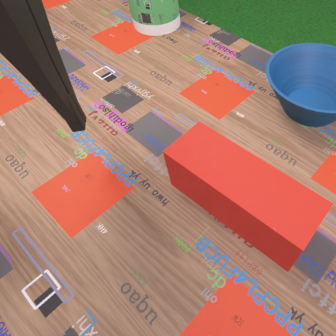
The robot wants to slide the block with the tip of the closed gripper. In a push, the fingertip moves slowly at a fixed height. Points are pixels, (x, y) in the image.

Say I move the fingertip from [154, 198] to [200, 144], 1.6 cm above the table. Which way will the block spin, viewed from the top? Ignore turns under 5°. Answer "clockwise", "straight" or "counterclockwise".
clockwise
